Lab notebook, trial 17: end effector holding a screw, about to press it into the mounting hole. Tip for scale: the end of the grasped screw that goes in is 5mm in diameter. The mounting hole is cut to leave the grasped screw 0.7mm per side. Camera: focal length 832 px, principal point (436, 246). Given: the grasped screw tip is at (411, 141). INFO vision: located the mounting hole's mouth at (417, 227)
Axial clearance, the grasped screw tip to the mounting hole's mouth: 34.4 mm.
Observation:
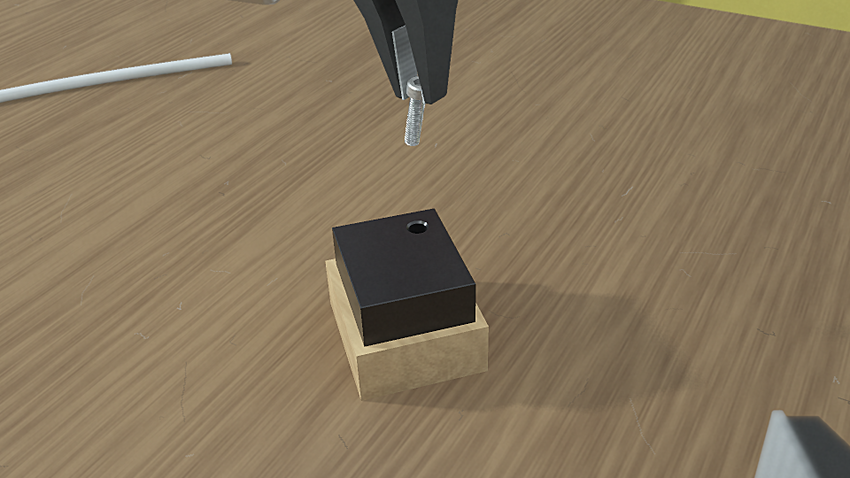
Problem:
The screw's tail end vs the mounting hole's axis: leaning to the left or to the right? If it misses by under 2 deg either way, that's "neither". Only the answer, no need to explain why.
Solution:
right
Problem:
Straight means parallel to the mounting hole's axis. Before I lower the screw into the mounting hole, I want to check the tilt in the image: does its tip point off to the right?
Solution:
No
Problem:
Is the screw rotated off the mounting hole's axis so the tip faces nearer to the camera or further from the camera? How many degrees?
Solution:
7 deg further
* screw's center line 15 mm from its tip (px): (417, 103)
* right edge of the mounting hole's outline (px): (426, 226)
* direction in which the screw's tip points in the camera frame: [-0.13, 0.72, 0.69]
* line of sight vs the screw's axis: 54 deg
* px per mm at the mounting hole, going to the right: 2.8
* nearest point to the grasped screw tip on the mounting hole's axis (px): (413, 141)
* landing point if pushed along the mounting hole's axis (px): (415, 227)
